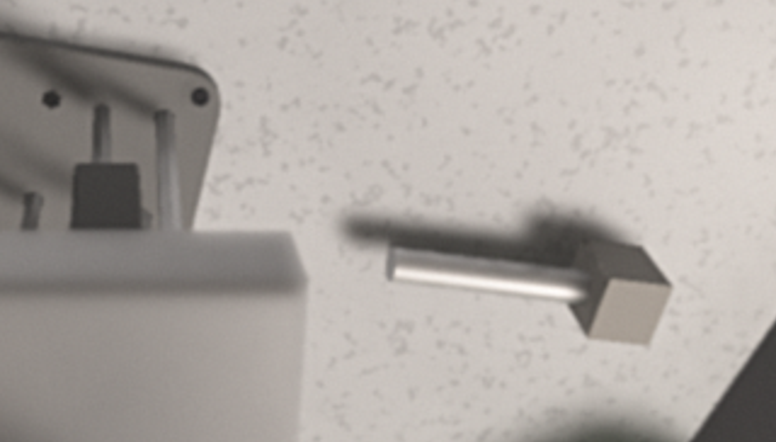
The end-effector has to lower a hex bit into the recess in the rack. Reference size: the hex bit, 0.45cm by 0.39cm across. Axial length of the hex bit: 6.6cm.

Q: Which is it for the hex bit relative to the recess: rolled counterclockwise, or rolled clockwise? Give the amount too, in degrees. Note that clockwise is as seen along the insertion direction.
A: Can't tell exactly from this view: somewhere between 5 deg counterclockwise and 37 deg counterclockwise. A closer look or another angle would help.
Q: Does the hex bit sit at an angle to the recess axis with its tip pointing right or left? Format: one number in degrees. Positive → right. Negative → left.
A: -1
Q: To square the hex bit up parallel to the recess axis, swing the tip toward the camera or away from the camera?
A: toward
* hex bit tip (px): (101, 111)
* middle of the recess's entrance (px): (50, 99)
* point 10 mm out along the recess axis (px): (47, 119)
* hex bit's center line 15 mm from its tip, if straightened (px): (99, 143)
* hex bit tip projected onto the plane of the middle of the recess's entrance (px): (102, 105)
